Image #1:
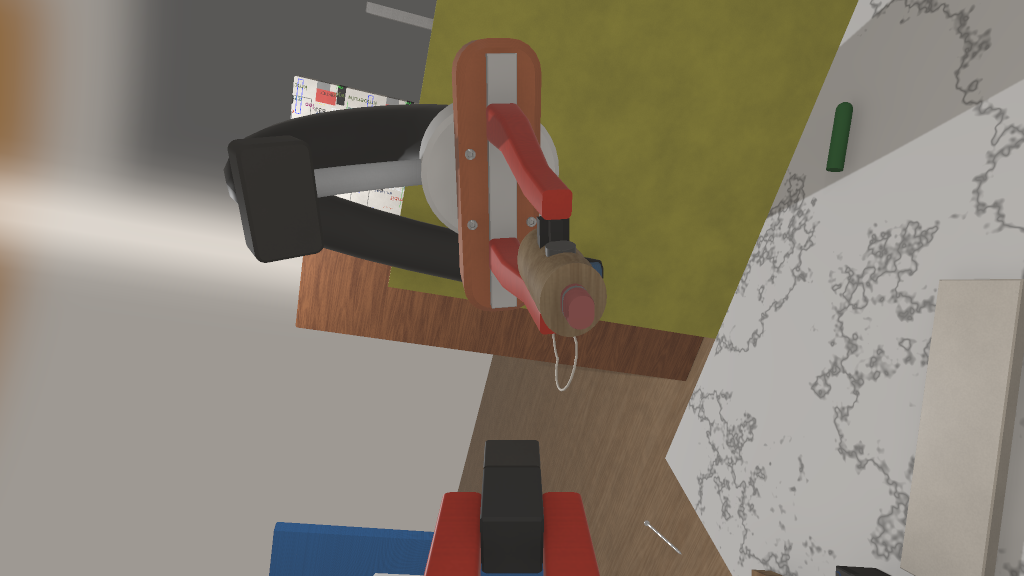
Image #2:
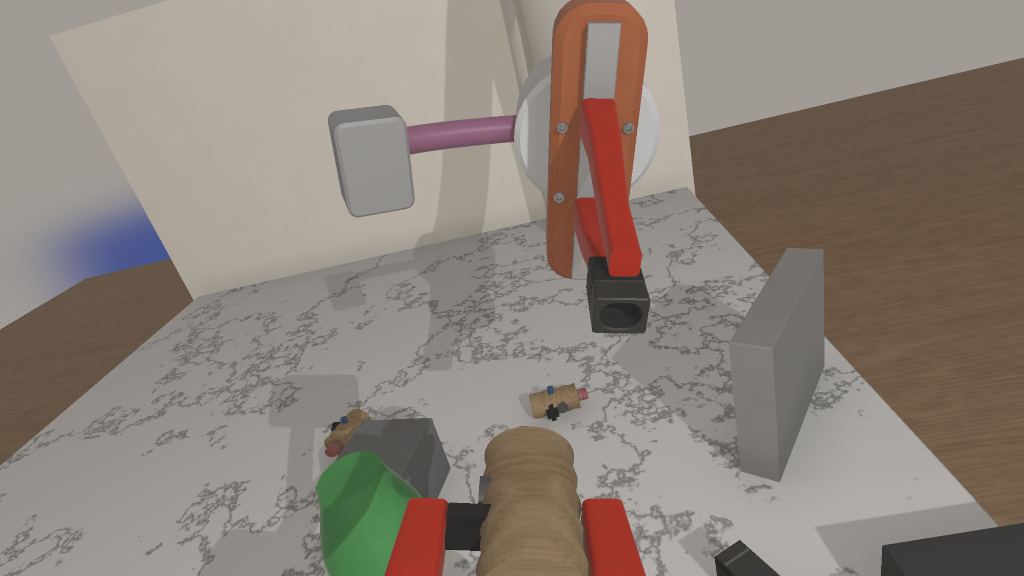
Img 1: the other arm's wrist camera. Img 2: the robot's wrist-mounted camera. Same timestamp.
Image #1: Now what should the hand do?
Swing the grasped item's tail end 10° right, pivoting on its tip. Twist it 3° counterclockwise, as seen from its tail end. Shift the grasped item 22 mm left and 24 mm away from the camera. Then push it straight in.
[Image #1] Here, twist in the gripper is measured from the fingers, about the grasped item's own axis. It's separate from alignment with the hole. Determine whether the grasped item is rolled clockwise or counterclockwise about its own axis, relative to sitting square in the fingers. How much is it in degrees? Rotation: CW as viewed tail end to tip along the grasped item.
clockwise, 3°
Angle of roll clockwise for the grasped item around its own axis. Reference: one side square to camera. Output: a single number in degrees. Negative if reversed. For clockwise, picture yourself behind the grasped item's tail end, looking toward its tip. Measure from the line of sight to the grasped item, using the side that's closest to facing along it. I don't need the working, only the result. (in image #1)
-30
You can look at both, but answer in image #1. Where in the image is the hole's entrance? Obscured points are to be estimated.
[511, 464]
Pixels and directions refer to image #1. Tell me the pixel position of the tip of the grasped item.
[581, 312]
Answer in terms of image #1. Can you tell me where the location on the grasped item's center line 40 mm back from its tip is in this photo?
[547, 262]
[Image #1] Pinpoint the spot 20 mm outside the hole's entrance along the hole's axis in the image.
[511, 413]
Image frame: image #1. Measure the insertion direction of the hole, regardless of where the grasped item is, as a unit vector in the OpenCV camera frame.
[0.00, 0.42, -0.91]
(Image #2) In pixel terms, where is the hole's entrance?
[620, 316]
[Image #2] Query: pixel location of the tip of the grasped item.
[528, 437]
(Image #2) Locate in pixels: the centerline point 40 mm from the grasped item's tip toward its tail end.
[532, 565]
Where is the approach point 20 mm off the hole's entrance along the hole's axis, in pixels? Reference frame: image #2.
[630, 362]
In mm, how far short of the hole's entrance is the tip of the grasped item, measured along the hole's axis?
29 mm
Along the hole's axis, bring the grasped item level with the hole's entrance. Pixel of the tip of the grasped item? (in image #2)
[529, 363]
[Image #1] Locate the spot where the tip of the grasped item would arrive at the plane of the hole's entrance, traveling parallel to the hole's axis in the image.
[596, 372]
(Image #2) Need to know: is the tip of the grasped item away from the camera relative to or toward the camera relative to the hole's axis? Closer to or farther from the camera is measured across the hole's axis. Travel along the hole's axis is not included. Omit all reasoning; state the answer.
away
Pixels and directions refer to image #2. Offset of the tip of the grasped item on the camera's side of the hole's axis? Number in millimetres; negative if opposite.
-15
